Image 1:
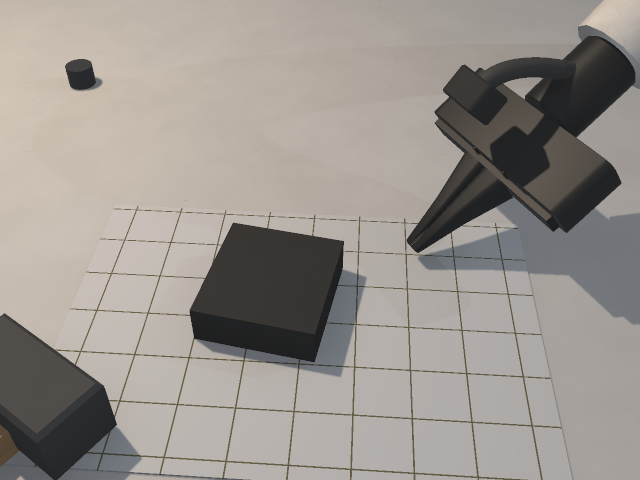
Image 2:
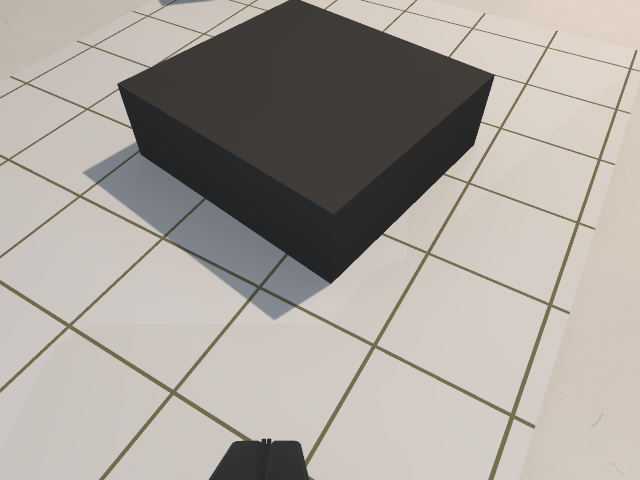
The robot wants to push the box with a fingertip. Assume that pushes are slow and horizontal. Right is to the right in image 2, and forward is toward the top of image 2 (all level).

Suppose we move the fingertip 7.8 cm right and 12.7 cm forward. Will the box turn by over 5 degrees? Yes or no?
No
